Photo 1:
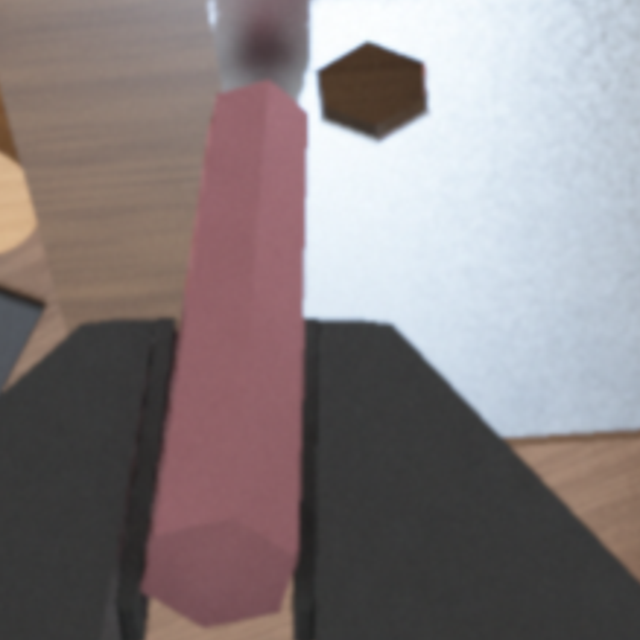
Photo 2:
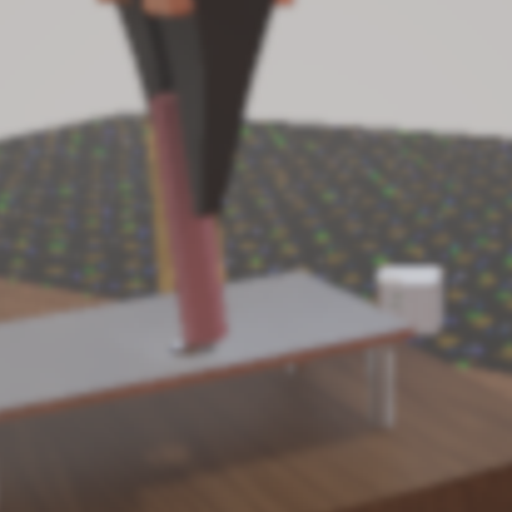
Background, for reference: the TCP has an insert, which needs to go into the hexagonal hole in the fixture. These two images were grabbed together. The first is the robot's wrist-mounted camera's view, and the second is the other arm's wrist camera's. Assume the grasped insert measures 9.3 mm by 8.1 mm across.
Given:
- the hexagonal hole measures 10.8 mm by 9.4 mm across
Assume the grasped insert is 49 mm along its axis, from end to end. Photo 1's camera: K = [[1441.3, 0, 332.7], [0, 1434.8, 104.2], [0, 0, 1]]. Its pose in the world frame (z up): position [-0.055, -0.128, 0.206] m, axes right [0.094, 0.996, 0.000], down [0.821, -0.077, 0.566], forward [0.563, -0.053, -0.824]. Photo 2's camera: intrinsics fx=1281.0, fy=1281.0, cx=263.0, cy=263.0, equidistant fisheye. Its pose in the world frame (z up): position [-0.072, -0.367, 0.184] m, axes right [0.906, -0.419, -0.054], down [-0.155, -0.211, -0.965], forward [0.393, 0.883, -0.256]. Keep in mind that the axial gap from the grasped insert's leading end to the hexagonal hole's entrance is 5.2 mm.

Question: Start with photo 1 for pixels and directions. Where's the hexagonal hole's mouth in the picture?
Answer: (372, 93)
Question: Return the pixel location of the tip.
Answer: (258, 125)
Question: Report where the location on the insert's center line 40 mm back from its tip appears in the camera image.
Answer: (228, 463)
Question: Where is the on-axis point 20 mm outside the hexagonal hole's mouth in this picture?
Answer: (378, 237)
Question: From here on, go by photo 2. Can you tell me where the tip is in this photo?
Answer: (205, 337)
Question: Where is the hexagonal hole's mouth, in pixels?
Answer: (194, 348)
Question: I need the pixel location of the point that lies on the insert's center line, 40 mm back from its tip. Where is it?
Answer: (179, 141)
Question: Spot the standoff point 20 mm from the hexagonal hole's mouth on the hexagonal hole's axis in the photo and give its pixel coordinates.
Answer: (187, 254)
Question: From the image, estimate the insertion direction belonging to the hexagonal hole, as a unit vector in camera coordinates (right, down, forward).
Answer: [0.05, 0.97, 0.26]
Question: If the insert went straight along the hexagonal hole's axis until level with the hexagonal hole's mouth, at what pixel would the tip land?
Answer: (207, 362)
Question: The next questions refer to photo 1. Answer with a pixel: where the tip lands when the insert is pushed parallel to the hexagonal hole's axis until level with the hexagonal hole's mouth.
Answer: (260, 92)
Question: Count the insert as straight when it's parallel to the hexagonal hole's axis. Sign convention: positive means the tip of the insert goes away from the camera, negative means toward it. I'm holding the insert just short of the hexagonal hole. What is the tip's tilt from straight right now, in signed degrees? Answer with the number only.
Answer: 4
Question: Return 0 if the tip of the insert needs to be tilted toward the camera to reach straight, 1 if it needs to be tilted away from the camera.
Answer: 0
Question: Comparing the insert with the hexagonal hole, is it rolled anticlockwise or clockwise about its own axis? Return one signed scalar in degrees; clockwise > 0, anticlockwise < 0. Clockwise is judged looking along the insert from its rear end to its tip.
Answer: 18
